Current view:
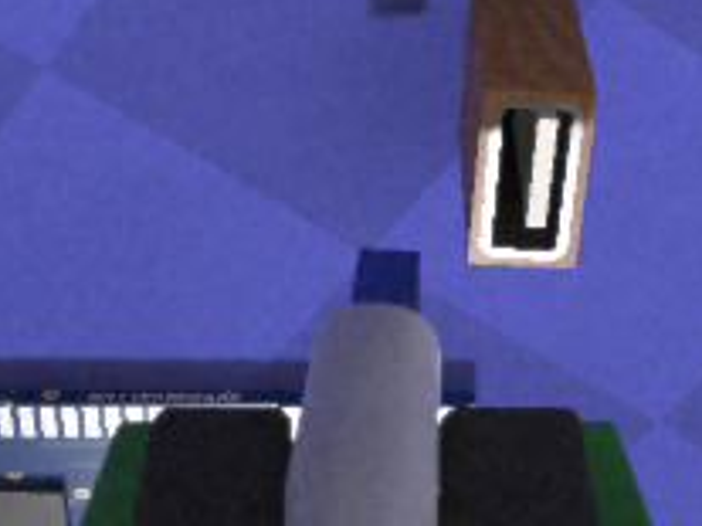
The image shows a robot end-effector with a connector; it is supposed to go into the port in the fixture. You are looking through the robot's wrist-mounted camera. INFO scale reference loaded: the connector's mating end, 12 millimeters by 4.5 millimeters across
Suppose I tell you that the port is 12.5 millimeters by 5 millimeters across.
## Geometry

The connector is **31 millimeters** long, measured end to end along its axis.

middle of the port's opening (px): (530, 181)
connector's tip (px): (388, 325)
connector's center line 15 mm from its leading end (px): (372, 471)
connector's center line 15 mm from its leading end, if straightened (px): (387, 521)
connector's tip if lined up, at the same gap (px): (534, 209)
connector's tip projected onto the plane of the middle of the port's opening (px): (388, 295)
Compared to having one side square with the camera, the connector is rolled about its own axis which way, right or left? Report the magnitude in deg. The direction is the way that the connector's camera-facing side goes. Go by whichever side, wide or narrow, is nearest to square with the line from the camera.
left, 4.9°
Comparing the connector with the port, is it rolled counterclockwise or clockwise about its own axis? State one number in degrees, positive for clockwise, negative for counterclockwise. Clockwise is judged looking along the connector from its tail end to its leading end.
-2.6
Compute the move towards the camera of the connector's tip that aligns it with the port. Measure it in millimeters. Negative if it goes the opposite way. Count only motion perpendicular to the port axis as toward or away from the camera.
9.9
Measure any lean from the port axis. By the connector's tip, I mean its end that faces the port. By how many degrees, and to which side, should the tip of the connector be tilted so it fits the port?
2.4° to the left
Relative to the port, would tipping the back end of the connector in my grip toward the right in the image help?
Yes
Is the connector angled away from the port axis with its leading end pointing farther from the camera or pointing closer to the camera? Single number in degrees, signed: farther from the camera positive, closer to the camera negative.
14.0
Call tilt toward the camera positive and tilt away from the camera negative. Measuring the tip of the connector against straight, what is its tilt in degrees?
-14.0°
